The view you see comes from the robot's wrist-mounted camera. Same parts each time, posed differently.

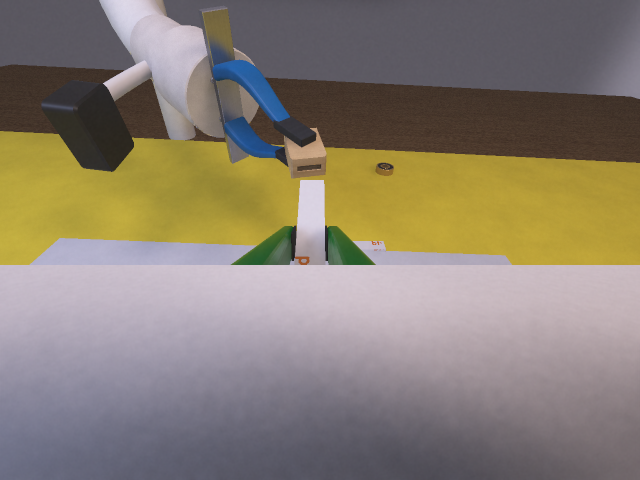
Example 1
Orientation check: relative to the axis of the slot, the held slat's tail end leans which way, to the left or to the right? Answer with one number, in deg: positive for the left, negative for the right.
12
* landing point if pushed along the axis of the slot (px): (309, 173)

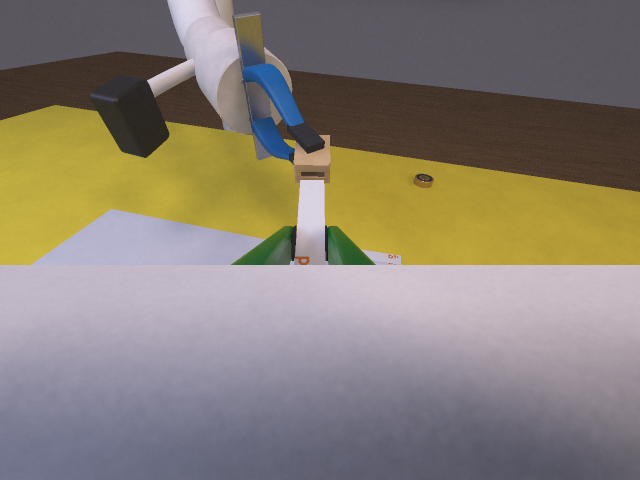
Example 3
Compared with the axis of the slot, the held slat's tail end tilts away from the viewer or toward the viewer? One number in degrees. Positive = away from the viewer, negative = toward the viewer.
0
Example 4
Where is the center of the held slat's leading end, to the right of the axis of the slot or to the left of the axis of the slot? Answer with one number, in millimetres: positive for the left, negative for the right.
0.0
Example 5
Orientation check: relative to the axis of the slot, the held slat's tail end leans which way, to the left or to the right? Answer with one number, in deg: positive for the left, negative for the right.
-1
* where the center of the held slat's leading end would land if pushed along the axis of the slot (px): (312, 174)

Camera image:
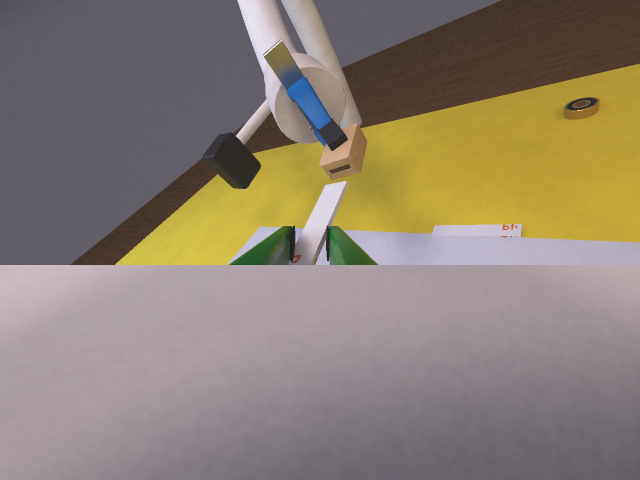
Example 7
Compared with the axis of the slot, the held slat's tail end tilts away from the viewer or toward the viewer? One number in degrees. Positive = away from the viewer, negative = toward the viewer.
-6
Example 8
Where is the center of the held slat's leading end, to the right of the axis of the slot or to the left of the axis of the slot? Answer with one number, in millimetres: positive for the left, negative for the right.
-0.8
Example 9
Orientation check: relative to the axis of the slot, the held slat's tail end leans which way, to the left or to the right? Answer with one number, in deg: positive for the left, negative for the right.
6
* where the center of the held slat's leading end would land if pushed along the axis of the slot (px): (341, 167)

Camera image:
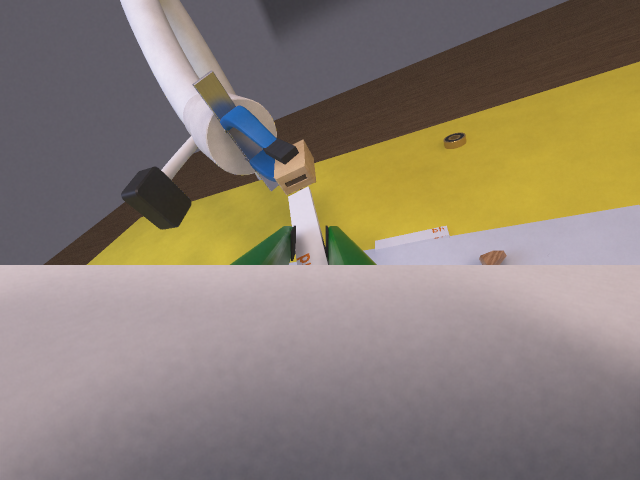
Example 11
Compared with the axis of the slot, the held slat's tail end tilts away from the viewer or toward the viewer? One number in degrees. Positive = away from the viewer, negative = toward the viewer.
-6
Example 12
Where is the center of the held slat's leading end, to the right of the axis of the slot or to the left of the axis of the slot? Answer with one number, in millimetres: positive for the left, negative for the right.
-2.2
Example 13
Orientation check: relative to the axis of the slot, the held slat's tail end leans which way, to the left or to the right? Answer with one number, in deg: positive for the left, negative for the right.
-5
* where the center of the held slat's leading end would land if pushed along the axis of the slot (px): (299, 185)

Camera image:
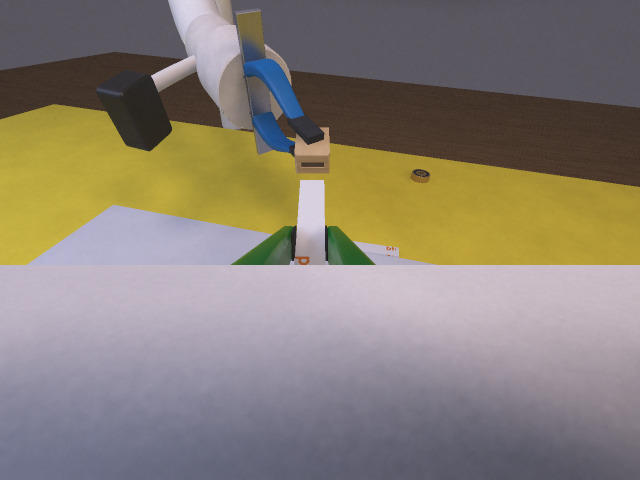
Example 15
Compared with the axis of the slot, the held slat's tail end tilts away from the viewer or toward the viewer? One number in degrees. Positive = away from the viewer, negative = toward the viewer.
0
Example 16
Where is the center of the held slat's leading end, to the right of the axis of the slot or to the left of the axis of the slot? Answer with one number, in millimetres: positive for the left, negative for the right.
0.0
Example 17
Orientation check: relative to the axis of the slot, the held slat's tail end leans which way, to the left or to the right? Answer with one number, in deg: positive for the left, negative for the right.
0
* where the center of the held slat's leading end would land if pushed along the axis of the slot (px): (312, 165)
